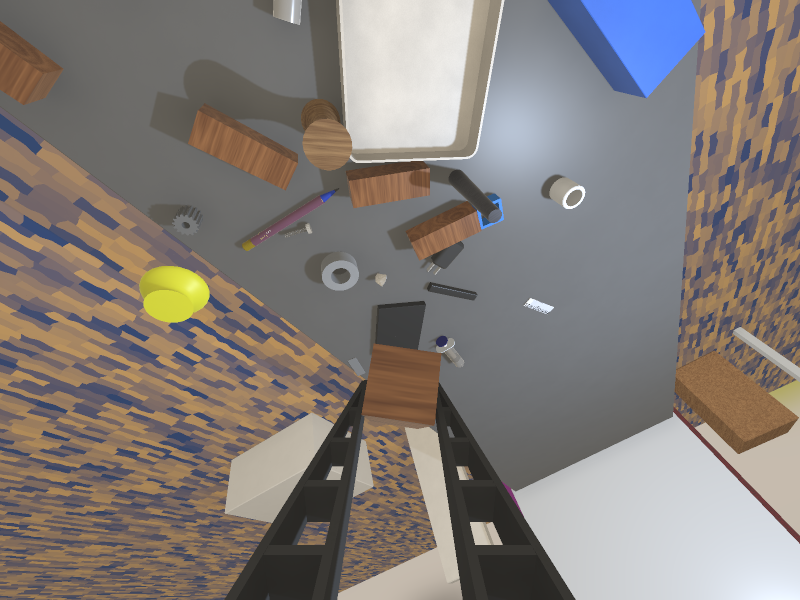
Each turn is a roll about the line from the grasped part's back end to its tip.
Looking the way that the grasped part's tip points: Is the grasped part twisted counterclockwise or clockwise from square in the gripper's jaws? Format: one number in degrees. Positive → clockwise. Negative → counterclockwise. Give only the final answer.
8
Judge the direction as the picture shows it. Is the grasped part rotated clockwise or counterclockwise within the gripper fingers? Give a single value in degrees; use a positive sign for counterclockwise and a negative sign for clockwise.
-8
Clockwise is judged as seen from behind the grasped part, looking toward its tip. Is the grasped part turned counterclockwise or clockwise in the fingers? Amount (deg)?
Clockwise, 8 degrees
